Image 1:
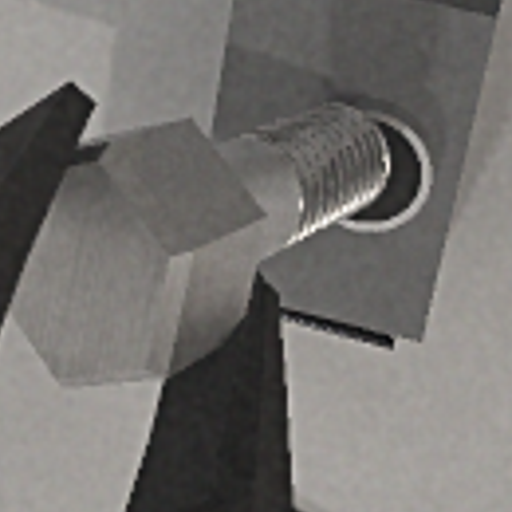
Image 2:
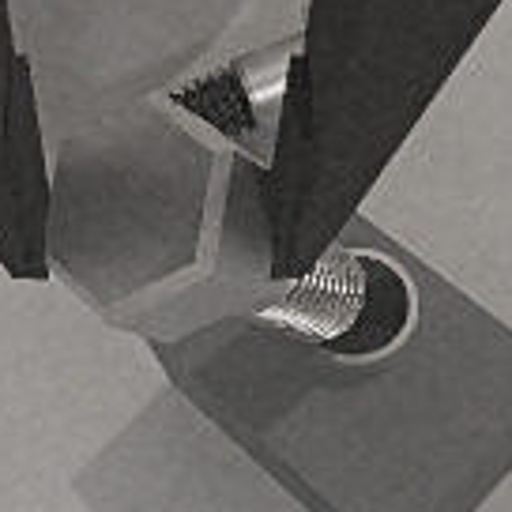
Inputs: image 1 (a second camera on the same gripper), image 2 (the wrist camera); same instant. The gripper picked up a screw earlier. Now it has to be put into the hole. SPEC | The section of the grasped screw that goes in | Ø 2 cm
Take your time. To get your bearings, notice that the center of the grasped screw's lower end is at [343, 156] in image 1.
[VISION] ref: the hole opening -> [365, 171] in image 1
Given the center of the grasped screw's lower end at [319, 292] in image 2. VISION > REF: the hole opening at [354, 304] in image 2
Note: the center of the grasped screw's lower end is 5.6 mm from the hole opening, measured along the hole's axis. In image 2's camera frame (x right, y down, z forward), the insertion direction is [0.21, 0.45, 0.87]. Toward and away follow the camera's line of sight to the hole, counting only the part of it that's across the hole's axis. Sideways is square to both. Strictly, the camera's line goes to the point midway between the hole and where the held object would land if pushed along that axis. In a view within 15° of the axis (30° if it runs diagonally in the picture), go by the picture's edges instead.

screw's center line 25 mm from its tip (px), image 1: [267, 189]
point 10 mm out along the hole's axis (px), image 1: [355, 195]
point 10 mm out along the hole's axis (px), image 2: [350, 283]
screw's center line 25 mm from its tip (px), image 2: [262, 265]
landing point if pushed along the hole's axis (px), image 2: [322, 303]
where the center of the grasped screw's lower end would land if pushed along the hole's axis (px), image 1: [349, 143]
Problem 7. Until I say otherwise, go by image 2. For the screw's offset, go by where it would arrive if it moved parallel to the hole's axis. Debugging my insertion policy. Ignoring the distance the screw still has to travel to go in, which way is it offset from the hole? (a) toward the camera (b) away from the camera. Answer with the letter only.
b
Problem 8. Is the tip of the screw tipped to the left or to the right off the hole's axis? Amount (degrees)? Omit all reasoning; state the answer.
right, 20 deg
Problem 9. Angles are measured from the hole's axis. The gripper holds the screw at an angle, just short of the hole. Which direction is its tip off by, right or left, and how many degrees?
Right, 20 degrees
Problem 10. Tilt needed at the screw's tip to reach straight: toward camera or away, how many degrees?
Toward, 8°
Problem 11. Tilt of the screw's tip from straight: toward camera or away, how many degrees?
Away, 8°
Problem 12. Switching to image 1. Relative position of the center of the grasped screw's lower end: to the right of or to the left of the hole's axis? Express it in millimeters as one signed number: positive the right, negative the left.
-4.7
